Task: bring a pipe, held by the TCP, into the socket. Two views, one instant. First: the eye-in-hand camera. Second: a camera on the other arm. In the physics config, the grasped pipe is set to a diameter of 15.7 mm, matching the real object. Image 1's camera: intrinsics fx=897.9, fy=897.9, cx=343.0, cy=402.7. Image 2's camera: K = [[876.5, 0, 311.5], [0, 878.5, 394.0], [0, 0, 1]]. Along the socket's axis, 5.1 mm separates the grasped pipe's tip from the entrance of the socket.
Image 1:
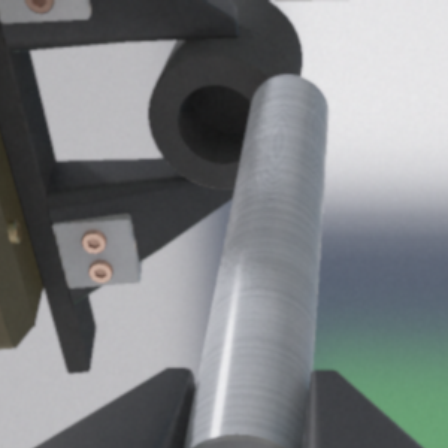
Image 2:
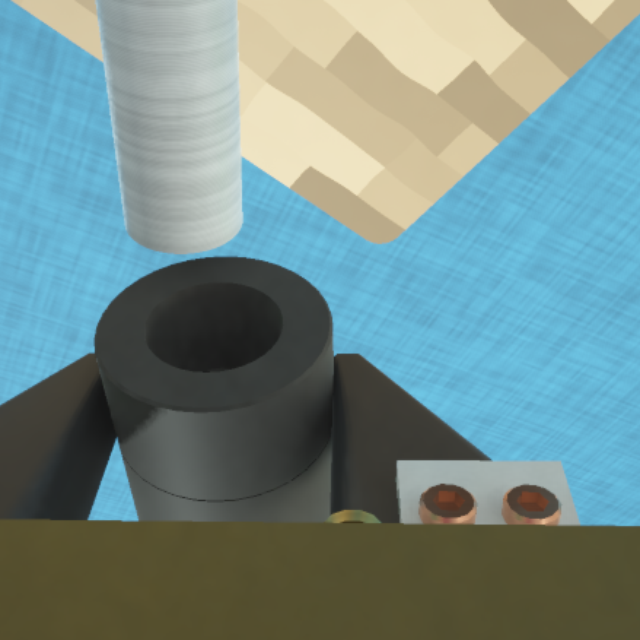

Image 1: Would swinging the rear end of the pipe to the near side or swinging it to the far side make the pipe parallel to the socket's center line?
near side
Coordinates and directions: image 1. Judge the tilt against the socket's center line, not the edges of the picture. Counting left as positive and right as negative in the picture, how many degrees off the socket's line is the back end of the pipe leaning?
-2°
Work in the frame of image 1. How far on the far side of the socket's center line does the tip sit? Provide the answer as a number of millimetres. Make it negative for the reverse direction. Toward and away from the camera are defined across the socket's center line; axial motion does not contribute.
-9.8
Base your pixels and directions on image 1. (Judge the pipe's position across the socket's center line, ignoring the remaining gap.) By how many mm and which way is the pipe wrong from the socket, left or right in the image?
13.2 mm right
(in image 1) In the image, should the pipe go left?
Yes
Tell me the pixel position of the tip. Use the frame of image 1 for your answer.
(290, 112)
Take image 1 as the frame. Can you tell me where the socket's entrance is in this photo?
(219, 125)
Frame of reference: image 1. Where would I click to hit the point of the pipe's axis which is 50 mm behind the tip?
(271, 260)
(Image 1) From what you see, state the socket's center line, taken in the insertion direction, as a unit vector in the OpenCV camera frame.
[0.04, -0.66, 0.75]
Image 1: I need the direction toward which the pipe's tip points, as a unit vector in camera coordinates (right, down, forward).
[0.02, -0.71, 0.71]
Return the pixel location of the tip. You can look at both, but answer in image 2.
(184, 220)
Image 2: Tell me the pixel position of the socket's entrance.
(213, 324)
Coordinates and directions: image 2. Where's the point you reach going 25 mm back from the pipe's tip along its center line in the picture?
(169, 31)
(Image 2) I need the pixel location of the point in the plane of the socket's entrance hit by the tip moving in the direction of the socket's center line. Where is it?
(188, 251)
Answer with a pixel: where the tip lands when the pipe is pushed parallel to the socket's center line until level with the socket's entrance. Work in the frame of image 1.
(292, 101)
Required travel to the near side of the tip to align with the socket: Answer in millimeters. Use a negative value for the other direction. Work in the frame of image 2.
16.3
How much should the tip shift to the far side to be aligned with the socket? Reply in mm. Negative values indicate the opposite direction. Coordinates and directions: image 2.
-16.3
